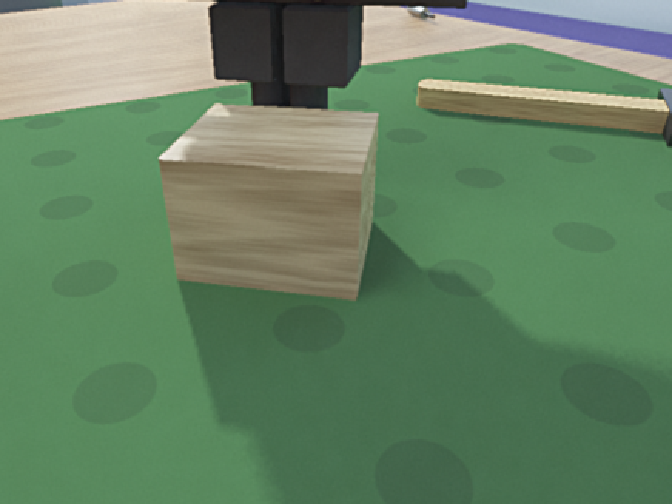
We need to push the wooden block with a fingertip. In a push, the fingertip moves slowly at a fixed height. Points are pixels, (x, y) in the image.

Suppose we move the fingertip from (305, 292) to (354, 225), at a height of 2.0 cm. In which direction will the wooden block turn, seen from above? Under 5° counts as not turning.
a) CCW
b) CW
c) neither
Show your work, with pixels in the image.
In the image, it goes mostly up.
The center of mass is at (280, 194). Projected to the push's height, it's at (280, 200).
The push's line passes right of the center of mass.
Pushing up, right of the center of mass, turns it counterclockwise.
Answer: a
